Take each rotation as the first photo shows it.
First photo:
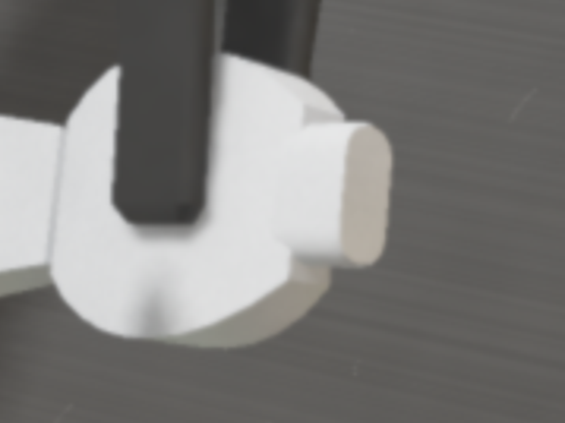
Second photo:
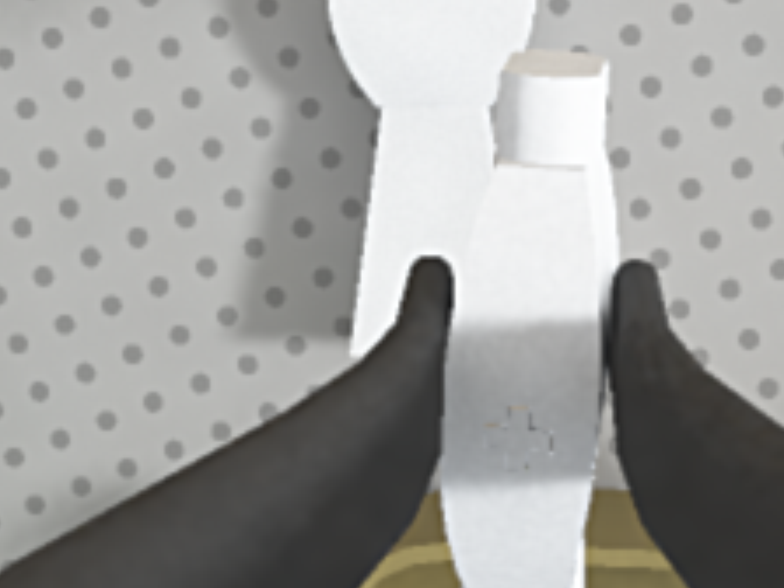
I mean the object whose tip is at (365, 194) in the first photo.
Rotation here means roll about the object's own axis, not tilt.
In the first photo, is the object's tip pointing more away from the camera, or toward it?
toward
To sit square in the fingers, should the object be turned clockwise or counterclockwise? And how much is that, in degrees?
counterclockwise, 4.5°
